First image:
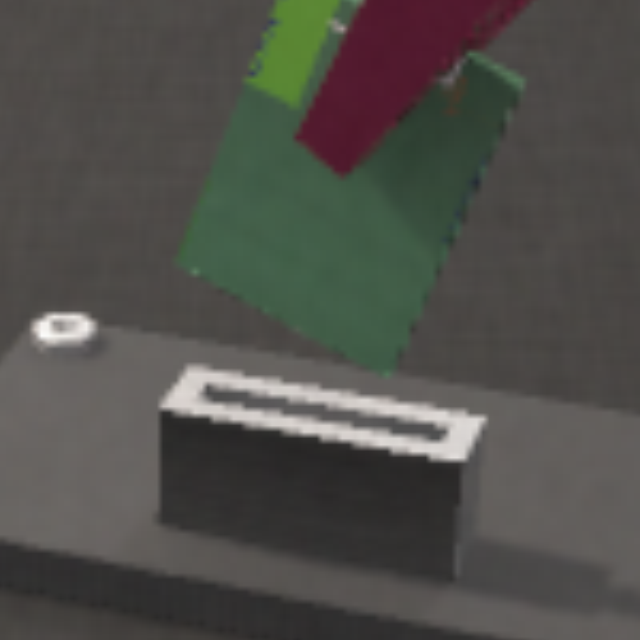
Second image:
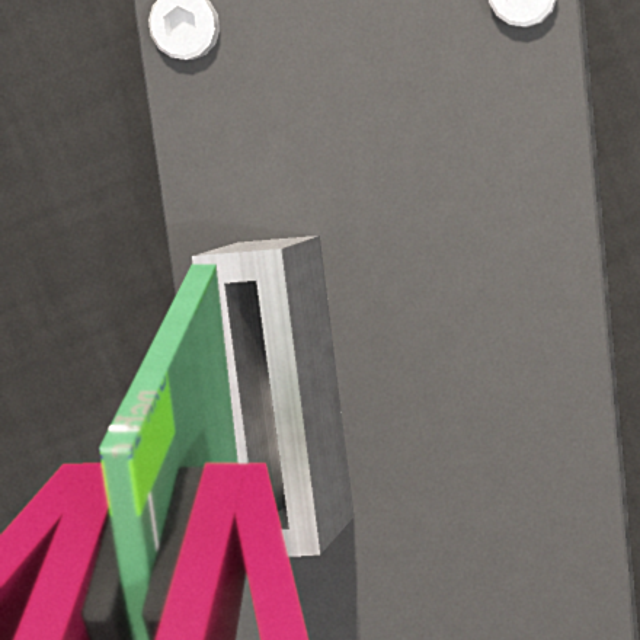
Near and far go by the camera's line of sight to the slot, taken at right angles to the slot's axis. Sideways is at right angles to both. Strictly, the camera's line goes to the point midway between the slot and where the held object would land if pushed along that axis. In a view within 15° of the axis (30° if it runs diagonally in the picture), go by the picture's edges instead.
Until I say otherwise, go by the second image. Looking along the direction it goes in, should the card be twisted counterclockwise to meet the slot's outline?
Yes.
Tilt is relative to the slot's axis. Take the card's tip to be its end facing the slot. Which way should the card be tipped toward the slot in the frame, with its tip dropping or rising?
dropping
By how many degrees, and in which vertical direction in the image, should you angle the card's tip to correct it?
18° down
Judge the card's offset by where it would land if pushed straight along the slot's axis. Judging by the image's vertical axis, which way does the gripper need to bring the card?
Down
